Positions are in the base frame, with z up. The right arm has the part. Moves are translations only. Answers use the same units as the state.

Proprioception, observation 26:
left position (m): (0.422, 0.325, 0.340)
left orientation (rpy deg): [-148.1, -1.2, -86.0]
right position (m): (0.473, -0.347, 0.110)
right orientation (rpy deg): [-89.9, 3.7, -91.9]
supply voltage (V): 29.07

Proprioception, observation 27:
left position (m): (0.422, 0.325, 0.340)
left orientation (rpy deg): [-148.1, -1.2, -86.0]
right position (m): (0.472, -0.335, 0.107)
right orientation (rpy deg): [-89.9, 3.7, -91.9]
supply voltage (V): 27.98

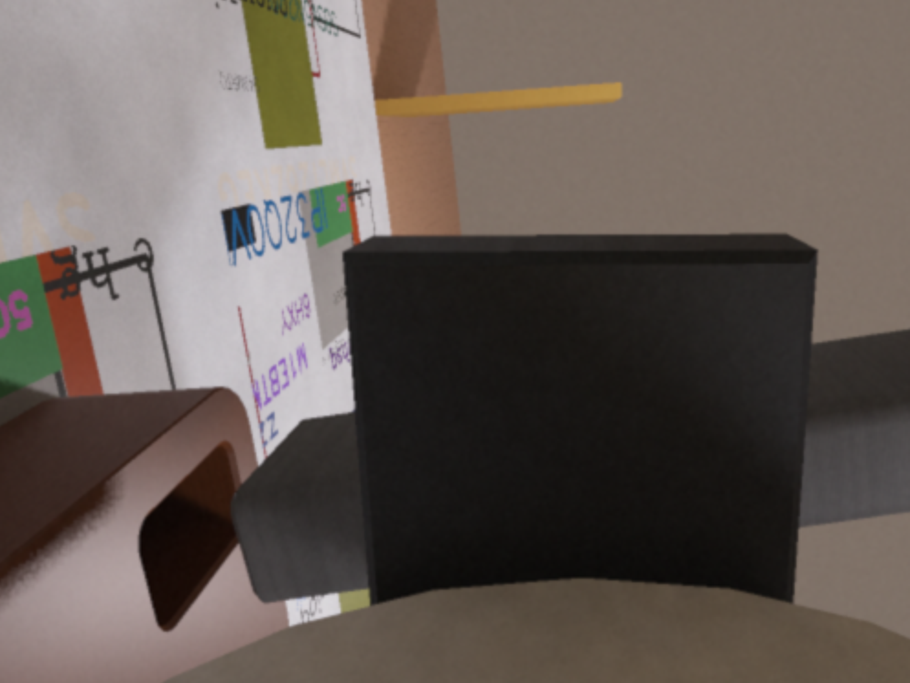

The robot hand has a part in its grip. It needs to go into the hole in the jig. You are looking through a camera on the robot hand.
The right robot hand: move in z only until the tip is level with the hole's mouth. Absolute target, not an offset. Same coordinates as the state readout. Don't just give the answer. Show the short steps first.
Now at (0.472, -0.335, 0.107)
Move by (0.000, 0.000, -0.020)
x: 0.472 + 0.000 = 0.472
y: -0.335 + 0.000 = -0.335
z: 0.107 - 0.020 = 0.087
So: (0.472, -0.335, 0.087)
